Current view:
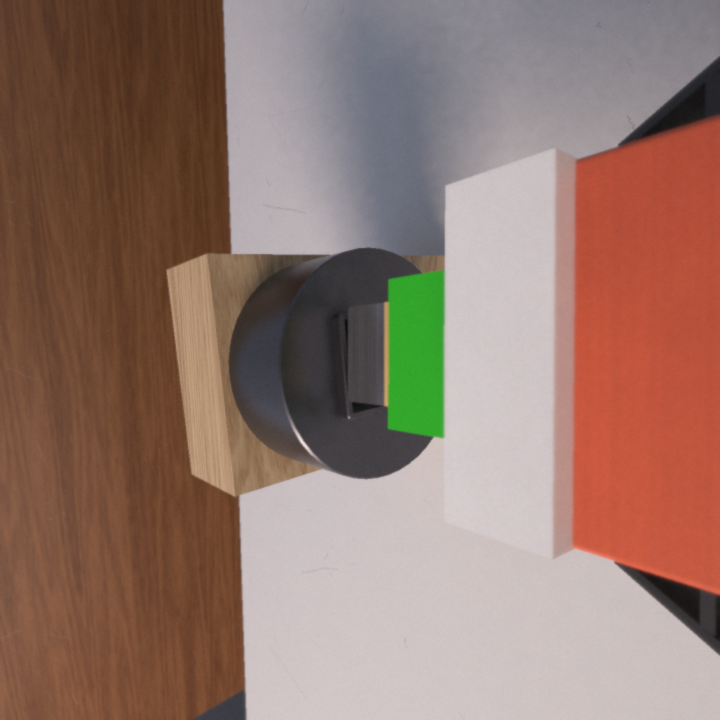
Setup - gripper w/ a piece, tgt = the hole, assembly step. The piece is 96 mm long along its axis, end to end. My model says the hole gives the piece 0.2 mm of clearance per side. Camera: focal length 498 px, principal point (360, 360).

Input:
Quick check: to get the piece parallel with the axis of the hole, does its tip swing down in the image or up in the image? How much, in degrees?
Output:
0°

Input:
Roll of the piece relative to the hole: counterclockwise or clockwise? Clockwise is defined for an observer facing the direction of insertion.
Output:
Clockwise

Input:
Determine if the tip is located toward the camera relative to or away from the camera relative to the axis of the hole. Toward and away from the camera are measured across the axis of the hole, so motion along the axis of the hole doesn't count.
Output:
Toward

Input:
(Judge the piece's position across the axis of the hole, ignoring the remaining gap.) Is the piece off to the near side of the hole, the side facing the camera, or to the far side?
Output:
near

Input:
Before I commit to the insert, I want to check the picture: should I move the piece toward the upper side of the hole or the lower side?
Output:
Move it toward the lower side in the picture.

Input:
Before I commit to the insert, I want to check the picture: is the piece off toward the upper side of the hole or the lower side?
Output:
It's off toward the upper side in the picture.
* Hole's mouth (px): (369, 363)
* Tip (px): (368, 354)
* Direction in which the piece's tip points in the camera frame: [-0.63, -0.01, 0.78]
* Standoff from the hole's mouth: 0.7 mm
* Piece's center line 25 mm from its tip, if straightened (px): (436, 354)
